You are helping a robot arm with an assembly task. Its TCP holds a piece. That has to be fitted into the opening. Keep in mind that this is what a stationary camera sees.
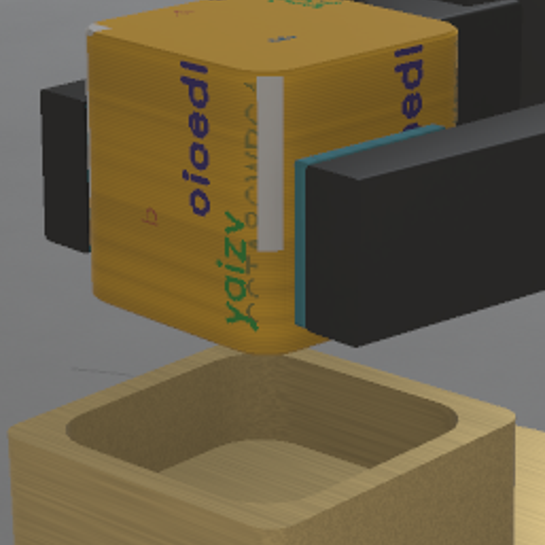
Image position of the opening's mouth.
(262, 423)
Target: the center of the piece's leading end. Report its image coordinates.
(272, 295)
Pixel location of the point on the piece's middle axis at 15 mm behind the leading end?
(271, 128)
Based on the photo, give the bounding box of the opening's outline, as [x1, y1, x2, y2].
[40, 345, 483, 514]
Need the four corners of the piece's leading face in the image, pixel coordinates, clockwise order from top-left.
(74, 293), (278, 235), (471, 296), (265, 364)
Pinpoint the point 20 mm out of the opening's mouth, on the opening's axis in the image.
(257, 206)
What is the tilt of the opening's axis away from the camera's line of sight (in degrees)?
68
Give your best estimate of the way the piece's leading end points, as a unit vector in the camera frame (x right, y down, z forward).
[0.01, 0.94, 0.33]
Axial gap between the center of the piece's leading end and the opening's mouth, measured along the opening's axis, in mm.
11.2 mm
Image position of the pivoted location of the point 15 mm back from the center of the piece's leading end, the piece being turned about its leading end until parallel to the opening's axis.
(269, 129)
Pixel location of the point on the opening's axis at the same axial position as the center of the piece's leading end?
(259, 303)
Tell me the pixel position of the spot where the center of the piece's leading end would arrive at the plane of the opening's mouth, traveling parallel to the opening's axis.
(274, 414)
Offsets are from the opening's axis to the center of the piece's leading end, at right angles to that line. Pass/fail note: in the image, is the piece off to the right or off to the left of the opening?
Off to the right
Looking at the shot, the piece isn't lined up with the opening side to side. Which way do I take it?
Left
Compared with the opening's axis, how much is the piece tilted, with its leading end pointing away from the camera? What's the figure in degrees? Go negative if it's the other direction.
-1
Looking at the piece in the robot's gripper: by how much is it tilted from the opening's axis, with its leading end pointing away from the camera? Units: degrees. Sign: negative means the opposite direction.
-1
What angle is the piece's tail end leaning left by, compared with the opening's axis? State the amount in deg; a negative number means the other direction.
-1
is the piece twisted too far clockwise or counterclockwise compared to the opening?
clockwise
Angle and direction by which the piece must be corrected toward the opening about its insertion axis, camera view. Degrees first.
4° counterclockwise
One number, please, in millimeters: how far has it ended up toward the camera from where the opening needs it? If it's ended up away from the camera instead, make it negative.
-2.0 mm
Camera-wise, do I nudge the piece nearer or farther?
nearer
